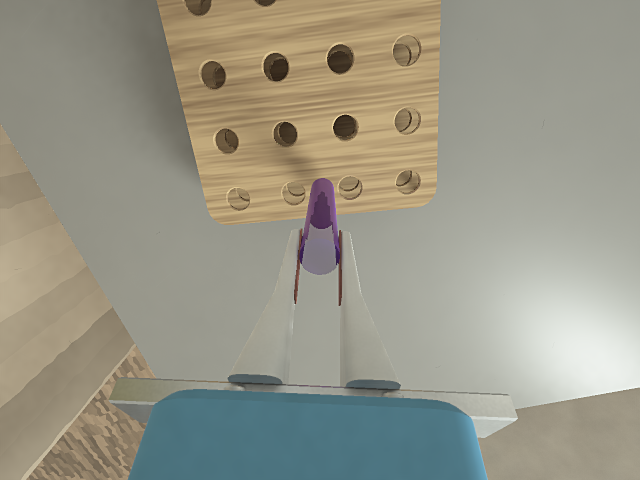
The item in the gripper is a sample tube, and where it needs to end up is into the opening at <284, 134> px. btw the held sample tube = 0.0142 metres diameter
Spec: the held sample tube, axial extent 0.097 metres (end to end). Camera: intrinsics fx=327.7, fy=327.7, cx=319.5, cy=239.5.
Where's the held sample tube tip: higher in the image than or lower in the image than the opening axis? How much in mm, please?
31.7 mm lower
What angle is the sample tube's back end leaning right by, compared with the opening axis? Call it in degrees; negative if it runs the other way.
+1
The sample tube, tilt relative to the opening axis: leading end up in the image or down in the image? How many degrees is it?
1° up
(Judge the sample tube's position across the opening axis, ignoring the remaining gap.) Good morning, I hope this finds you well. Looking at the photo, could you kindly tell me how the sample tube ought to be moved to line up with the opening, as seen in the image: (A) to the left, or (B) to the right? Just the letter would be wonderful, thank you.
A
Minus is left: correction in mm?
-23.3 mm
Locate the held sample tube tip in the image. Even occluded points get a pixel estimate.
(322, 189)
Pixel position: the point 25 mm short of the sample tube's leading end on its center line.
(322, 200)
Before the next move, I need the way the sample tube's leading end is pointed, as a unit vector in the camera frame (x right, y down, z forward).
[0.02, -0.39, 0.92]
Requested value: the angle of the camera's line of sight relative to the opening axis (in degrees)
9
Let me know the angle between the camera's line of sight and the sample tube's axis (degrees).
14
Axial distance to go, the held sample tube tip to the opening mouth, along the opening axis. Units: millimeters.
Unclear when looking along the axis: about 0 to 13 mm. A look from the side would help.
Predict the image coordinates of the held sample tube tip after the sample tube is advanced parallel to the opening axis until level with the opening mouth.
(322, 186)
